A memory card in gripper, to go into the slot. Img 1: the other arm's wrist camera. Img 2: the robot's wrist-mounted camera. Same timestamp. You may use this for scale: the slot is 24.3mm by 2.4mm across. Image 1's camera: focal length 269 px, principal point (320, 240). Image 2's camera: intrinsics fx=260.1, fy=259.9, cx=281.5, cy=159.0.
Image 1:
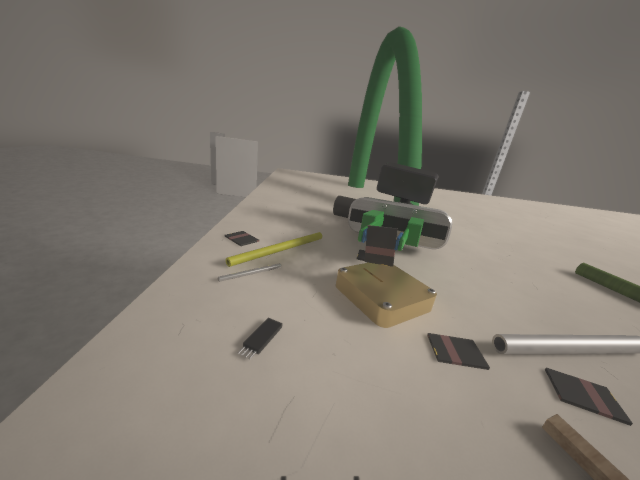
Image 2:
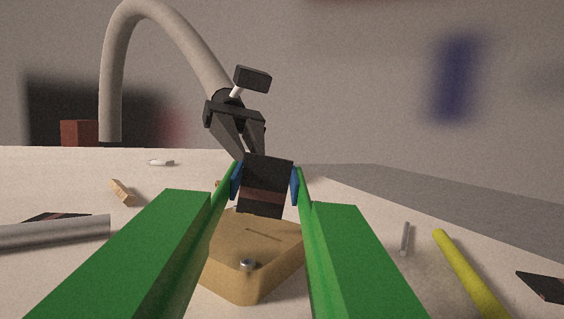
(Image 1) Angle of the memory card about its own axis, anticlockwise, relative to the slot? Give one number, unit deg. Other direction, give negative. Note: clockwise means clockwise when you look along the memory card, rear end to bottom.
35

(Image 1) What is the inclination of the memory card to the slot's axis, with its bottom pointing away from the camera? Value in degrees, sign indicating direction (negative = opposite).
-6

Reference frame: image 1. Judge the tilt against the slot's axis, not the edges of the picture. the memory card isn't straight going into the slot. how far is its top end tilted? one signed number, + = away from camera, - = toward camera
+6°

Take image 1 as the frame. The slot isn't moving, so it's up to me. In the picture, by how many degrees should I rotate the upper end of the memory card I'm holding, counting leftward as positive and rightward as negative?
-7°

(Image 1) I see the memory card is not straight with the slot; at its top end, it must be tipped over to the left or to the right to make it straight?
It must be tipped to the right.

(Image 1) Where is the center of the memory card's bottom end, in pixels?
(378, 264)

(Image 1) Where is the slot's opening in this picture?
(372, 274)

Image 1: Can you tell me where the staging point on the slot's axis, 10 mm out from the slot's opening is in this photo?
(375, 264)

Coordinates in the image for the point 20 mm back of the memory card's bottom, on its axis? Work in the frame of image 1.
(381, 241)

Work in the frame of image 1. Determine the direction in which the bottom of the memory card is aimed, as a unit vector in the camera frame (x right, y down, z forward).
[-0.04, 0.97, 0.26]

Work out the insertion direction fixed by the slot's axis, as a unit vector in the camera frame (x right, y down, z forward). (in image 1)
[-0.12, 0.92, 0.38]

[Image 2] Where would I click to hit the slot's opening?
(263, 234)

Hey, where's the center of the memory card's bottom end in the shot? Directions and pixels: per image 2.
(258, 215)

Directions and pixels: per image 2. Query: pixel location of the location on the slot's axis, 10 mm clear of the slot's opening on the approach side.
(264, 216)

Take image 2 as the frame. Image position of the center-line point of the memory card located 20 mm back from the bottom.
(265, 179)

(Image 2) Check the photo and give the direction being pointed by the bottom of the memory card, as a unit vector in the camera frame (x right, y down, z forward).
[-0.19, 0.96, 0.21]

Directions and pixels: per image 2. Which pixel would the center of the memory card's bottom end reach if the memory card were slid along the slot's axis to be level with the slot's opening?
(257, 235)

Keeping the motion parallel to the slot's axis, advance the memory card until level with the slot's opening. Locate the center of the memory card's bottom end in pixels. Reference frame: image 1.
(376, 275)
